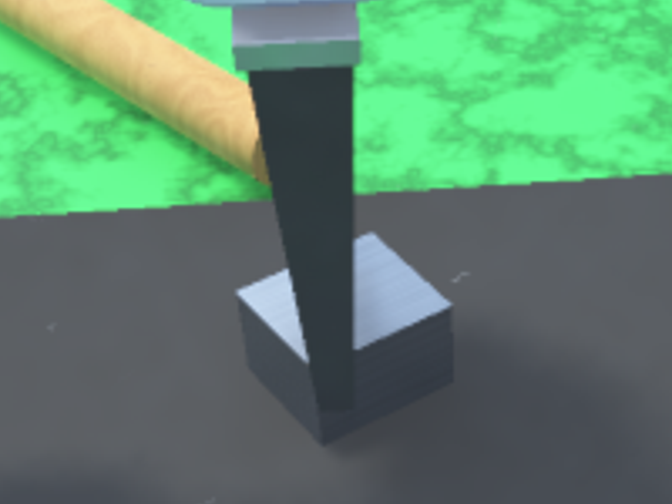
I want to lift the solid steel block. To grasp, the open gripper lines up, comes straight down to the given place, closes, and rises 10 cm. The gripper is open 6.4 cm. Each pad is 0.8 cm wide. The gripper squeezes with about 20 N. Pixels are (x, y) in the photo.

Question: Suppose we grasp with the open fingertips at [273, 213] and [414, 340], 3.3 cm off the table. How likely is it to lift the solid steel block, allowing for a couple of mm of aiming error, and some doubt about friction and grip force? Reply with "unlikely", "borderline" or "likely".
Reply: unlikely
